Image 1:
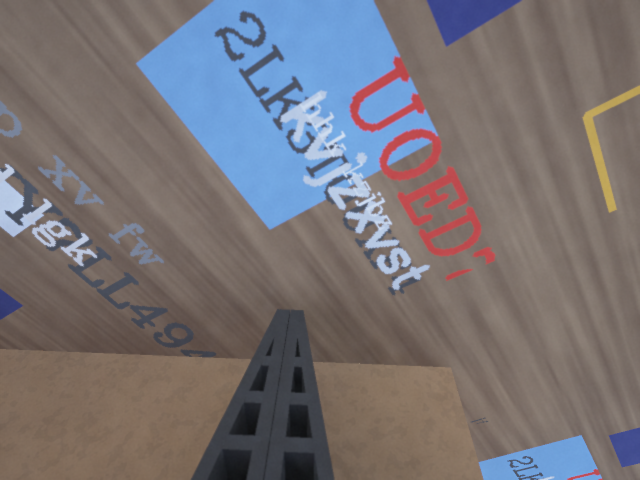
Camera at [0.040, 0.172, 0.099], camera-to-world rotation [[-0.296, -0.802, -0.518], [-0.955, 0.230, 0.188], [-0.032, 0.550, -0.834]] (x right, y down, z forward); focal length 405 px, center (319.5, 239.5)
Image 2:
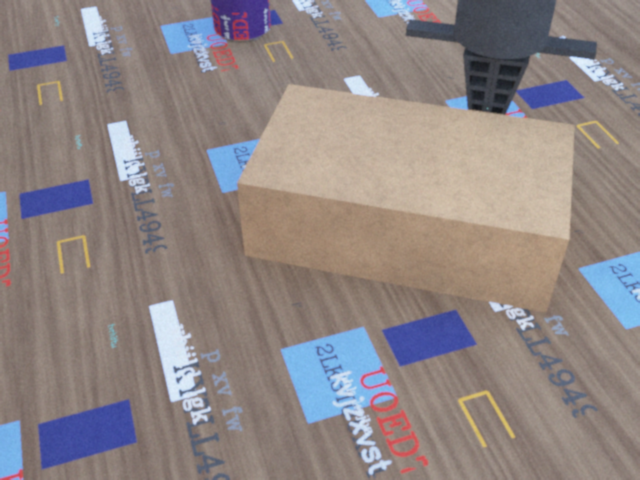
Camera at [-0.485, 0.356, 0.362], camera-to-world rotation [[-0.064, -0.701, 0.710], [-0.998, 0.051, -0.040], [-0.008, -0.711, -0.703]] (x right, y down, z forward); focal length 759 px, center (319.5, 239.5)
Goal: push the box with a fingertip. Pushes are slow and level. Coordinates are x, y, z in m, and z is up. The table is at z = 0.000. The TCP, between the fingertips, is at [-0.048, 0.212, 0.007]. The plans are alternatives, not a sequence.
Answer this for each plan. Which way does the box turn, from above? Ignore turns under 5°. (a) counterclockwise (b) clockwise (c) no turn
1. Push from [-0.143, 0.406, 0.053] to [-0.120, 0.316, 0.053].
b
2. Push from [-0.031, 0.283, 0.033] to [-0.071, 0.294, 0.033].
a
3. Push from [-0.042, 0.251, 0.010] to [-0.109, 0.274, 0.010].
c
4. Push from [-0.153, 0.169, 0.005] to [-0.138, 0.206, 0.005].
c
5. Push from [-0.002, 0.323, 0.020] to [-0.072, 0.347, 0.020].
a
